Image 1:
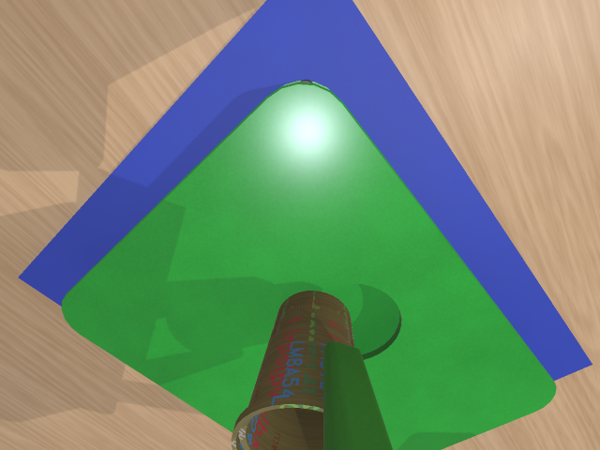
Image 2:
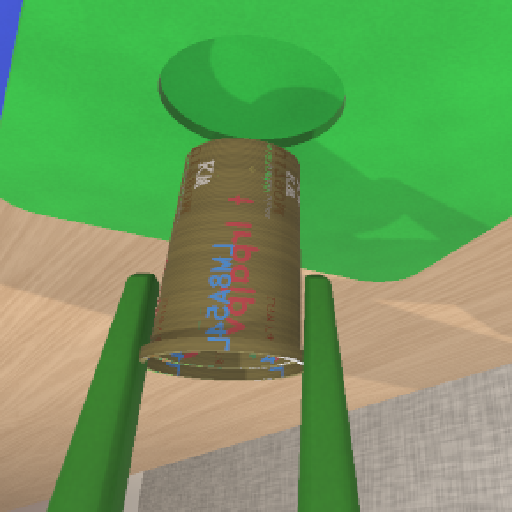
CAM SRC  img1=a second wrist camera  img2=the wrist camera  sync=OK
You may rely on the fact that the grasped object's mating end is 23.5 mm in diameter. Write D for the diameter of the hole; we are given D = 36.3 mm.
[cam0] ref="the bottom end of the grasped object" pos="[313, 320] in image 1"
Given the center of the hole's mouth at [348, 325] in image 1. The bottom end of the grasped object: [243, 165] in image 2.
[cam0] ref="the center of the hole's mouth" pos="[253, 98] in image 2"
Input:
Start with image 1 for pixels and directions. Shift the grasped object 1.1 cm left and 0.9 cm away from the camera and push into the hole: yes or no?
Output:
No. That move goes the wrong way. Swing the grasped object's rear end 4° right and 3° away from the camera, pivoting on its leading end. Shift the grasped object 1.1 cm right and 0.9 cm away from the camera. Then guide it straight in.
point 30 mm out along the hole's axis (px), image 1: [362, 409]
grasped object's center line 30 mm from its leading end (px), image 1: [305, 409]
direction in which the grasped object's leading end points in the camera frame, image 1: [0.10, -0.41, 0.91]
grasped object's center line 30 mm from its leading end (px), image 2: [230, 312]
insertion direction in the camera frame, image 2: [0.00, -0.81, 0.59]
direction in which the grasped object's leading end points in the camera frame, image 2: [0.01, -0.86, 0.52]
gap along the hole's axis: 0.6 cm
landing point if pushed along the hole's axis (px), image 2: [246, 139]
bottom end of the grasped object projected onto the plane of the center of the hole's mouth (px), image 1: [313, 307]

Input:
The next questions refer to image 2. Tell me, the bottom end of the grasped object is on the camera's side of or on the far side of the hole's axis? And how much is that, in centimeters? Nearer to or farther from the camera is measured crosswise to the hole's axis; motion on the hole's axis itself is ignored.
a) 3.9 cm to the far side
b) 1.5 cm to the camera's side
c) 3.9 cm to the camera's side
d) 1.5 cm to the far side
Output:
d

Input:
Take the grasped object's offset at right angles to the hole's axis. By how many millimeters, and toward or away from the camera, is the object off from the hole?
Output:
15 mm away from the camera.
